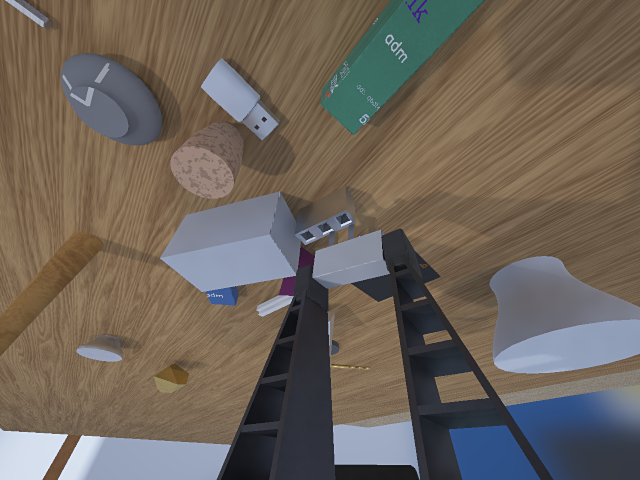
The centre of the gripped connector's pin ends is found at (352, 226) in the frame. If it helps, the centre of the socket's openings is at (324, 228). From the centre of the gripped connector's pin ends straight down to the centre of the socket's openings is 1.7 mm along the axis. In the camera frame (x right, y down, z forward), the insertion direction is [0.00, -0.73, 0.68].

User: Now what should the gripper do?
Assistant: Tilt the gripped connector's tail end 4° to the right and 6° toward the viewer, pivoting on its leading end. Move the gripped connector 15.6 mm to the left and 2.7 mm away from the viewer. Then guide it straight in.

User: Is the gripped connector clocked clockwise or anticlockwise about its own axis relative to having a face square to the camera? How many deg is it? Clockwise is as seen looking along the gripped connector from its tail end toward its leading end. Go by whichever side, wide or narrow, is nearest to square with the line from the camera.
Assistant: 30° anticlockwise
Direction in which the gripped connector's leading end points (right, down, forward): [0.07, -0.79, 0.61]
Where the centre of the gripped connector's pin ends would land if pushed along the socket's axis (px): (352, 224)
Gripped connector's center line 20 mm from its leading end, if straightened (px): (355, 254)
